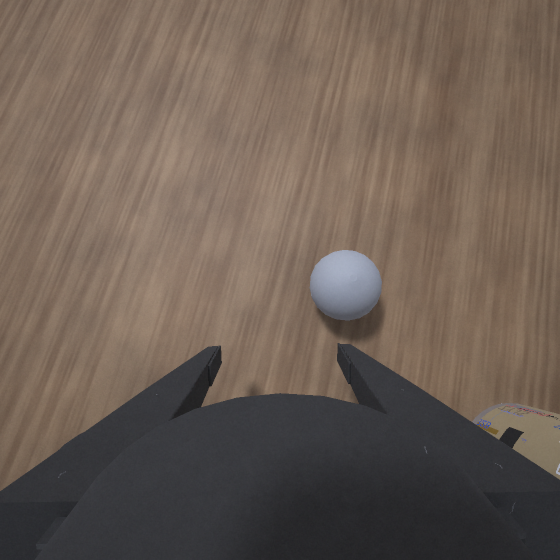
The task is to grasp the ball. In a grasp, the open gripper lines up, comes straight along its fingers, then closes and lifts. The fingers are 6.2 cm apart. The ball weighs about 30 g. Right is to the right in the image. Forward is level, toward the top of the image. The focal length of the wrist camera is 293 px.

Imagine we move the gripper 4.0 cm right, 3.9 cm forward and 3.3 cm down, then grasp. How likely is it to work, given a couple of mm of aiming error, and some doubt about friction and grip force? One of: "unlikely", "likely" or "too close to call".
likely

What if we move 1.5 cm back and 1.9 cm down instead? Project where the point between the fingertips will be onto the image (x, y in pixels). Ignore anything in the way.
(279, 378)

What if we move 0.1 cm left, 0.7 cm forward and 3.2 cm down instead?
(278, 339)

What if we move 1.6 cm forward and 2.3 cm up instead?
(279, 320)

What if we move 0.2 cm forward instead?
(279, 348)

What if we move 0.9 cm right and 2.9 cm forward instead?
(295, 299)

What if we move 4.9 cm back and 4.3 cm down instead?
(279, 429)

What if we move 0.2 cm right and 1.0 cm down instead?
(283, 352)

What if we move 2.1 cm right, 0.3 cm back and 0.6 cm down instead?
(316, 358)
